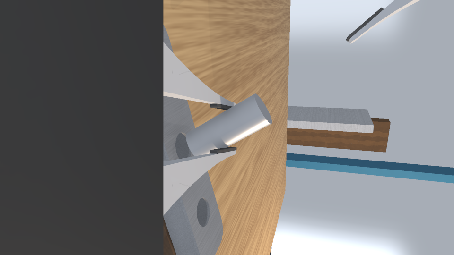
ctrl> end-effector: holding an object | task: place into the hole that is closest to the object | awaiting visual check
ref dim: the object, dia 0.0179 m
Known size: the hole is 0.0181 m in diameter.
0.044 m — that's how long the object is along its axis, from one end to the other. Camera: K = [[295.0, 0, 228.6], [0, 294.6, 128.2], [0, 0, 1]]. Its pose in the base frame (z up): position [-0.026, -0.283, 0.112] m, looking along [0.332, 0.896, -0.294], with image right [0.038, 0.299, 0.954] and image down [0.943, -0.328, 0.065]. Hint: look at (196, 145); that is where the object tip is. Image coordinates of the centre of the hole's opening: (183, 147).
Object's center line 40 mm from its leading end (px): (256, 112)
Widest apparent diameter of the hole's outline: 30 px
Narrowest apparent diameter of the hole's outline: 15 px
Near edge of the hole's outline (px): (175, 148)
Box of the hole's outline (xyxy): [175, 132, 191, 162]
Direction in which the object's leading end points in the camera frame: [-0.83, 0.46, 0.33]
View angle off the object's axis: 64 degrees
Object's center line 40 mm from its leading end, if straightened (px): (264, 136)
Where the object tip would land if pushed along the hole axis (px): (178, 148)
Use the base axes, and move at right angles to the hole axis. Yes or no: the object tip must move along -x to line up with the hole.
No
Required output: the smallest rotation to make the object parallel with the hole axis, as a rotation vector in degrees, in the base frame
[6, 18, 1]
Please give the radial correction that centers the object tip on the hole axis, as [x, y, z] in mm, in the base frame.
[1.8, 5.8, 0.4]
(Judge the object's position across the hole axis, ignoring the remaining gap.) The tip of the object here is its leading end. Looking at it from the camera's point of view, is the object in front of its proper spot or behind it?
front
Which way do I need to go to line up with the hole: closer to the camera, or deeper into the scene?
Deeper into the scene.
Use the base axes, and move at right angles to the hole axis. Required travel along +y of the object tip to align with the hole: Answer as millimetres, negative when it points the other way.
5.8
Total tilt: 19 degrees
